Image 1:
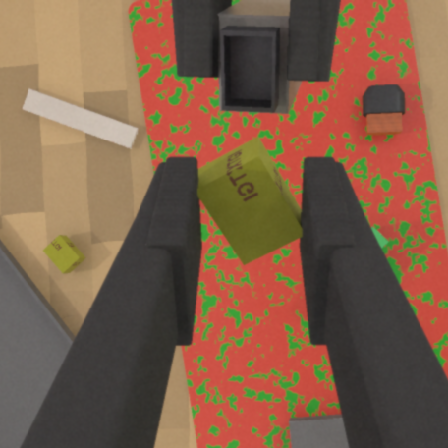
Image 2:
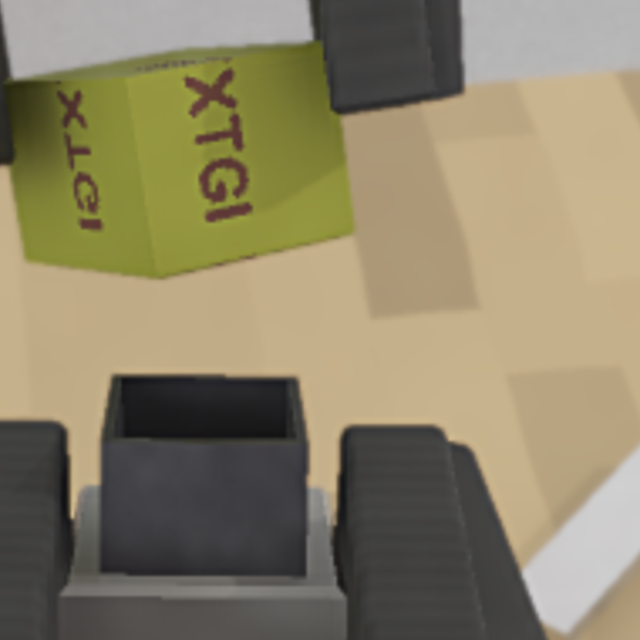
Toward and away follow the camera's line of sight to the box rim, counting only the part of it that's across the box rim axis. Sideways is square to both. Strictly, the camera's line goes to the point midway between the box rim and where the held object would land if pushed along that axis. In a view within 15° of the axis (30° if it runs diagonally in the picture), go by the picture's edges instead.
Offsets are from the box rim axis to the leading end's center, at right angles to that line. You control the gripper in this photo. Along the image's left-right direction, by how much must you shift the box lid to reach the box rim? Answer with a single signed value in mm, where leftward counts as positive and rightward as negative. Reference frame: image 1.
+15.0 mm
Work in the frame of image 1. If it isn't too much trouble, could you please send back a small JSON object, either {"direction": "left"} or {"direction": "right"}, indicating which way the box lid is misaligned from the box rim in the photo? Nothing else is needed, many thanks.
{"direction": "right"}
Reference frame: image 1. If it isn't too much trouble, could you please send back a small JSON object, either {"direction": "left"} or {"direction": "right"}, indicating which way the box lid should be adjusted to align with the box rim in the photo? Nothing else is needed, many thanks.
{"direction": "left"}
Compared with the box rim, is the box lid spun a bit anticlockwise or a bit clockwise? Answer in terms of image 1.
anticlockwise
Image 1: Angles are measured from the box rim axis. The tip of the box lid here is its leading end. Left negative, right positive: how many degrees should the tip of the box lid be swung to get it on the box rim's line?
9°
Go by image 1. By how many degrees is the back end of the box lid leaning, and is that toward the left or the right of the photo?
9°, toward the right.
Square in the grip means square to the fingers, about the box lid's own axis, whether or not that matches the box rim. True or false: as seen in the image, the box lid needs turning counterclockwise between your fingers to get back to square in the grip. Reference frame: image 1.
False
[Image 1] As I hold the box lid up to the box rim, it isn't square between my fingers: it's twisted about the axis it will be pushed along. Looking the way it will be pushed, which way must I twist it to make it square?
Clockwise
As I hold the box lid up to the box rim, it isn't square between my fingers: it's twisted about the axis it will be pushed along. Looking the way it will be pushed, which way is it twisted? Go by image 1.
Counterclockwise
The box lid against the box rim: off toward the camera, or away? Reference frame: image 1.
away
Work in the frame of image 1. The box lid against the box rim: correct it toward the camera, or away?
toward the camera
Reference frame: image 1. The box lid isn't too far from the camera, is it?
Yes, it is.
